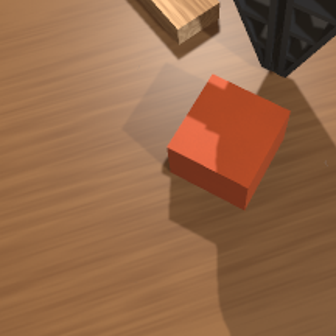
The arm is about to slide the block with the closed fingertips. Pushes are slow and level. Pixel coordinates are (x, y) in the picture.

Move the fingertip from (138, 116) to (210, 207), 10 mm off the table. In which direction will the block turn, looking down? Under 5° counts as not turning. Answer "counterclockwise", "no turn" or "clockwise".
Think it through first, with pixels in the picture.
In the picture, it goes mostly down.
The center of mass is at (228, 142). Projected to the push's height, it's at (228, 147).
The push's line passes left of the center of mass.
Pushing down, left of the center of mass, turns it counterclockwise.
Answer: counterclockwise
